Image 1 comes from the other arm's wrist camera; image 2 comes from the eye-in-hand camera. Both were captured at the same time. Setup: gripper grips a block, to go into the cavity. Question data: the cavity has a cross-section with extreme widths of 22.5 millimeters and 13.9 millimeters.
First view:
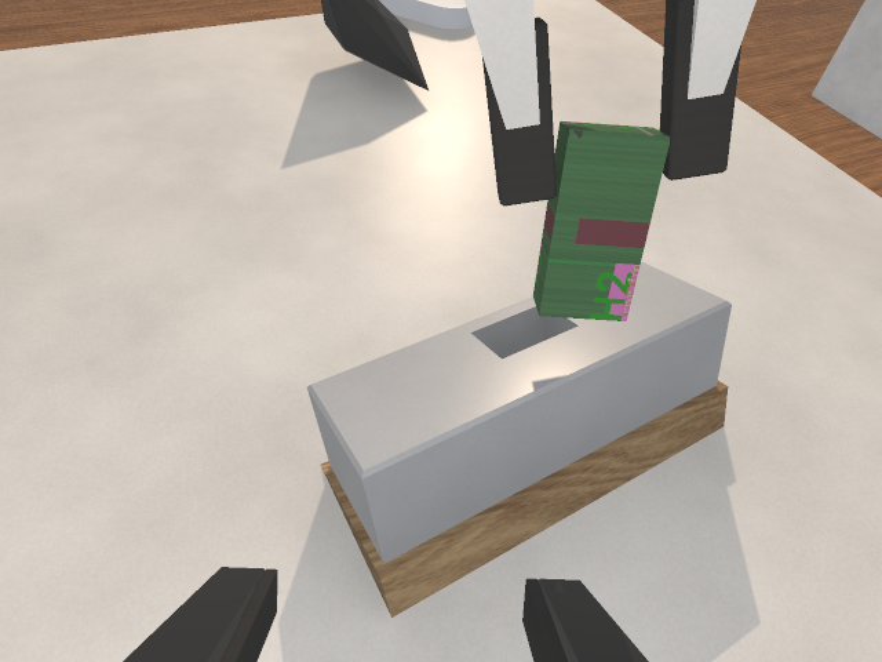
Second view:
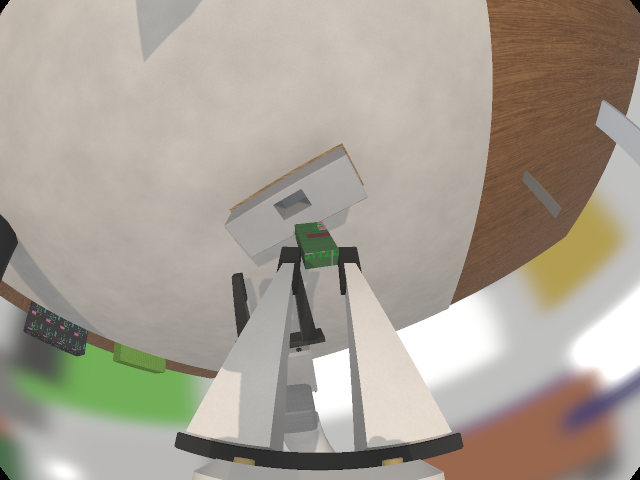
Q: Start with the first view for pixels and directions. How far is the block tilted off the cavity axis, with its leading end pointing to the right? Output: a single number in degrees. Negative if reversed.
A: -9
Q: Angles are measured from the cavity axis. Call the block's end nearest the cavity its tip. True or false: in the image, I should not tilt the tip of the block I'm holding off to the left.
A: True
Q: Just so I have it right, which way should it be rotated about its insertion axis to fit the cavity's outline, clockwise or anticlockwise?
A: Anticlockwise
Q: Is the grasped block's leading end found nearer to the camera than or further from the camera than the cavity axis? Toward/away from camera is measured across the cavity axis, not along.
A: Nearer
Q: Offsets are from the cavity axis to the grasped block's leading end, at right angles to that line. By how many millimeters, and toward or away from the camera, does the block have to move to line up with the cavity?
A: 10.7 mm away from the camera.
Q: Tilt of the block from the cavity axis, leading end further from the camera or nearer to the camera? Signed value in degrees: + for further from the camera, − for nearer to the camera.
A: -7
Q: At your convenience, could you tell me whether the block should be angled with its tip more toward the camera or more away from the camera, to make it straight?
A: Away
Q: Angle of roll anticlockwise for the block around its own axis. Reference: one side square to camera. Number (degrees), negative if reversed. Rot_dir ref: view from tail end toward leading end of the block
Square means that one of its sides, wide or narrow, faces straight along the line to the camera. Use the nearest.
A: 16
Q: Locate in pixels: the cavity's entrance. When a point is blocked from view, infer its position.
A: [524, 329]
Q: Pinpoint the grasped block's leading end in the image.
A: [578, 308]
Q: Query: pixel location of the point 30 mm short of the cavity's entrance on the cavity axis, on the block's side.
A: [519, 214]
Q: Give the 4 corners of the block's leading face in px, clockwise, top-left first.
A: [532, 296], [614, 302], [626, 321], [539, 316]
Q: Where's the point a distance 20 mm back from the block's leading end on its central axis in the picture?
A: [595, 218]
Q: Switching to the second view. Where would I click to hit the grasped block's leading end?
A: [308, 229]
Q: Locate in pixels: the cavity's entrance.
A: [292, 205]
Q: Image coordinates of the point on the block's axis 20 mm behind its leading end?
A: [315, 244]
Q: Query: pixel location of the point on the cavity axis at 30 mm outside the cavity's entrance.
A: [290, 227]
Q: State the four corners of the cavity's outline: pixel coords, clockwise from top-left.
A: [272, 205], [301, 188], [312, 205], [284, 220]
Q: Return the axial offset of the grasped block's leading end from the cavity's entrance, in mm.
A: 12.2
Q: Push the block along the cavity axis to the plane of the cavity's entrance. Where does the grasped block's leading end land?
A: [308, 220]
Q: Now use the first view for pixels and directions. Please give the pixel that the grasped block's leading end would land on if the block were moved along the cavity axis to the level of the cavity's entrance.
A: [577, 354]
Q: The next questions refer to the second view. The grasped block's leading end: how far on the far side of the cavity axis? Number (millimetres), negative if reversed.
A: 11.6
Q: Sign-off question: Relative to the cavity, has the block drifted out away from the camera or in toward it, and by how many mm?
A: Out away from the camera, 11.6 mm
